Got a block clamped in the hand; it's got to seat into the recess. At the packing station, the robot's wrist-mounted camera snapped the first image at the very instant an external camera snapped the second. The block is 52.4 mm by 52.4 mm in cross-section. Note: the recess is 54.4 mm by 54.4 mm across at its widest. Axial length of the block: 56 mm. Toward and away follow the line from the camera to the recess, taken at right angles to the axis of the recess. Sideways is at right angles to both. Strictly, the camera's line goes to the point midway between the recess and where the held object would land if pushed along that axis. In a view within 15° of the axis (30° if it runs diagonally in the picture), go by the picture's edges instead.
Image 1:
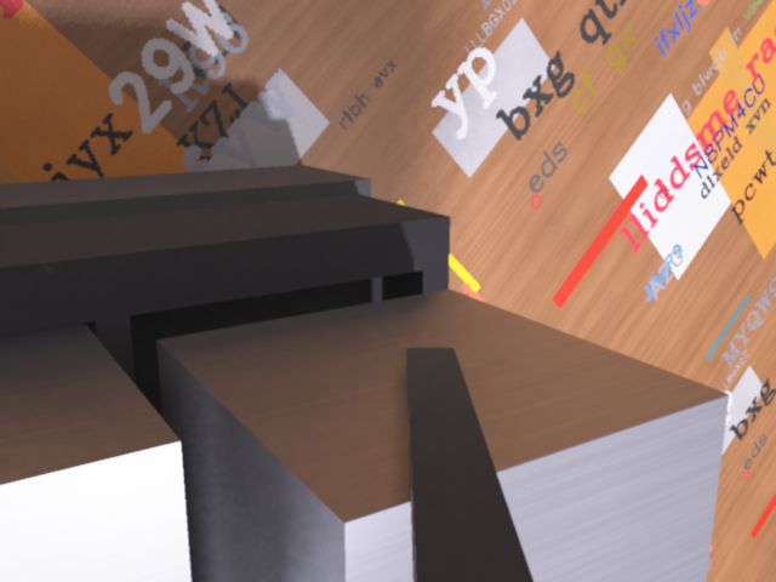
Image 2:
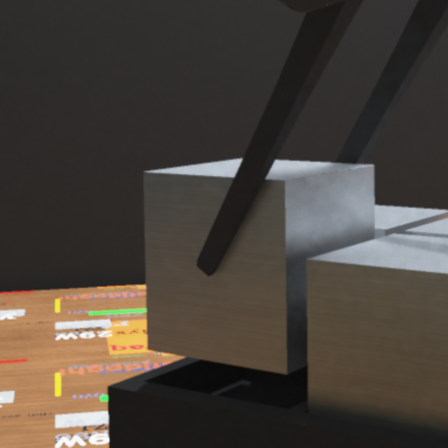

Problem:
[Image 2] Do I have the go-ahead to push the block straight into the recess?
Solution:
Yes. It's lined up and straight, so push it straight in.
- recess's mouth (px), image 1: [296, 436]
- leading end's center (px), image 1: [322, 459]
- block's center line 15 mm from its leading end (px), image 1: [367, 498]
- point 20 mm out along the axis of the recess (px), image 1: [351, 483]
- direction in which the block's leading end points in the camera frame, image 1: [-0.53, -0.23, 0.82]
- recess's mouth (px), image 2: [264, 372]
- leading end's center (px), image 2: [263, 342]
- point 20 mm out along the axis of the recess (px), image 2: [263, 311]
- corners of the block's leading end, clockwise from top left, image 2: [147, 350], [244, 316], [374, 335], [287, 374]
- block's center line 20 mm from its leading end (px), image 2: [262, 281]
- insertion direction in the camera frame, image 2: [0.01, 1.00, 0.08]
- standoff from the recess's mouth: 9.6 mm
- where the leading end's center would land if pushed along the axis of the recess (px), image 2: [264, 372]
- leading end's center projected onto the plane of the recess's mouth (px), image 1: [297, 437]
